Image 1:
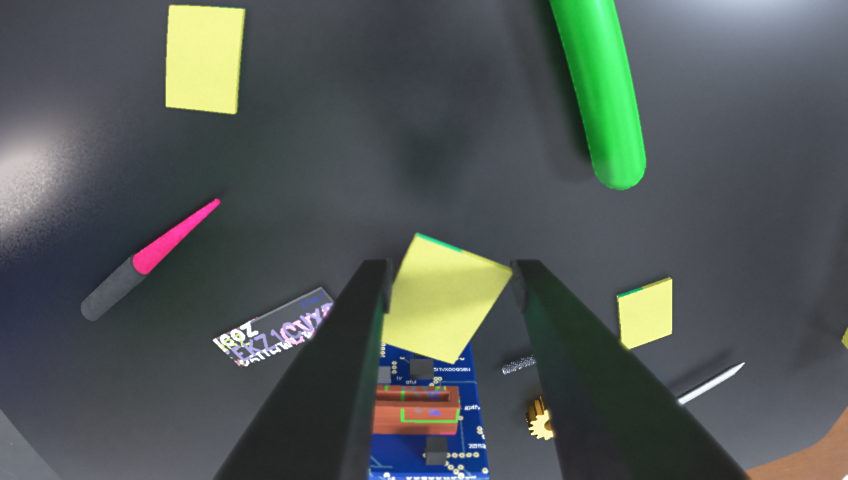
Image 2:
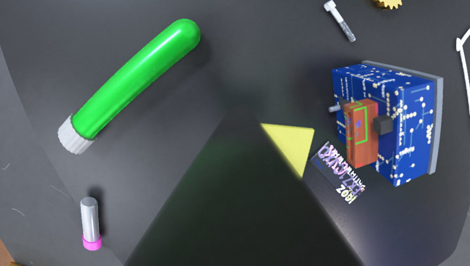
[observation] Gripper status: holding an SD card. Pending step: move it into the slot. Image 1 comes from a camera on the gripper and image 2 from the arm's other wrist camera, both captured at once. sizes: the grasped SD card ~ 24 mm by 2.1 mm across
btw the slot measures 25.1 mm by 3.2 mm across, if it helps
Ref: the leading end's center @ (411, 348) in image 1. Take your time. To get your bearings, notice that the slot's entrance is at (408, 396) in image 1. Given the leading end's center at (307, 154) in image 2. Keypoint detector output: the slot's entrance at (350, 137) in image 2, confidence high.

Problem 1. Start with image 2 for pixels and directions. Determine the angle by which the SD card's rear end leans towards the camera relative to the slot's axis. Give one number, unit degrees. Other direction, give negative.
10

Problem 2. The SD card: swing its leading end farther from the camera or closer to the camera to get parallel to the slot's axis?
closer

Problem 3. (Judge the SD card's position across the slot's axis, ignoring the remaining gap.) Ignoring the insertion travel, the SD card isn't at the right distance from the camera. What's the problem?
It's too close to the camera.

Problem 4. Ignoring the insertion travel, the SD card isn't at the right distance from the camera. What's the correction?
Move it farther from the camera.

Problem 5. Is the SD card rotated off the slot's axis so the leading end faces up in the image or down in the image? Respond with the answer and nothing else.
down

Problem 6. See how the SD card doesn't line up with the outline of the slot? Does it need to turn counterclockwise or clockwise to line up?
counterclockwise
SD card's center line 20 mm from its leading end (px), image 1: (443, 292)
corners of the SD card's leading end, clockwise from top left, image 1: (368, 332), (452, 358), (453, 364), (367, 337)
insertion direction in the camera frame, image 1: [-0.05, 0.85, 0.52]
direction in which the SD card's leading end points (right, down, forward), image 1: [-0.40, 0.79, 0.47]
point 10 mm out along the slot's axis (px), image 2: (332, 142)
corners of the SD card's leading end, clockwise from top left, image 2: (312, 128), (314, 130), (301, 179), (300, 176)
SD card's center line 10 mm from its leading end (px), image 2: (286, 153)
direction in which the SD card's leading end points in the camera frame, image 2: [0.98, 0.08, 0.15]
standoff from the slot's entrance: 24 mm
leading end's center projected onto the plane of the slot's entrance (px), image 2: (354, 140)
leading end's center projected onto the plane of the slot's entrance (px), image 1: (408, 406)
